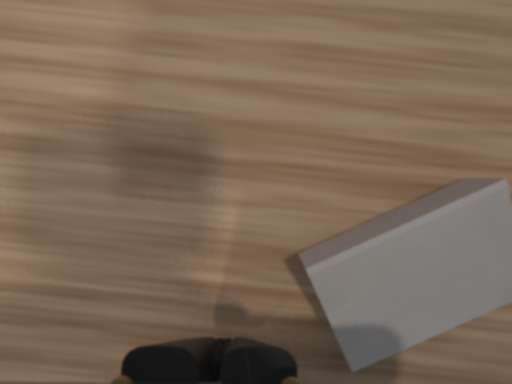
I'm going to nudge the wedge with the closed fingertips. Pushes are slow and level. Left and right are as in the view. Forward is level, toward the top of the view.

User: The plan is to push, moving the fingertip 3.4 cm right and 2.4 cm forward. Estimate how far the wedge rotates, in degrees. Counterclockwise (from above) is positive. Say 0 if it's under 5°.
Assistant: -13

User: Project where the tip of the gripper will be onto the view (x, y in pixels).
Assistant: (335, 270)

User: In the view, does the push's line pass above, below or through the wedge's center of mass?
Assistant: Above it
